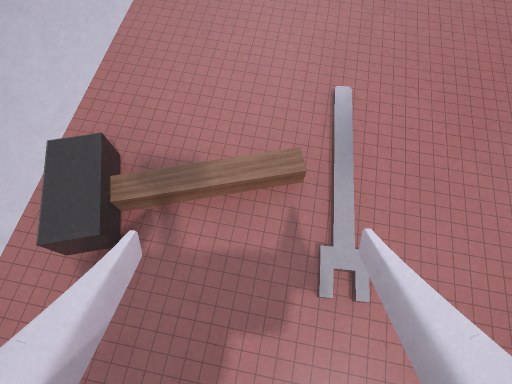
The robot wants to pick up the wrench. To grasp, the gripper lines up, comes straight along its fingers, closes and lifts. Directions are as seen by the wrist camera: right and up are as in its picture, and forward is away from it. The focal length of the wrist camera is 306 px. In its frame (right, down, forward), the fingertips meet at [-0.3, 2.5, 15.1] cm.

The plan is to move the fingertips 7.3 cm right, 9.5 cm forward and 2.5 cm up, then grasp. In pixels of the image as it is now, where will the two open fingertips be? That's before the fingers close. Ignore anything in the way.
[275, 191] and [410, 190]

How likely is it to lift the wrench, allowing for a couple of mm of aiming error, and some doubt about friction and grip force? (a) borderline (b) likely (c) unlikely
b
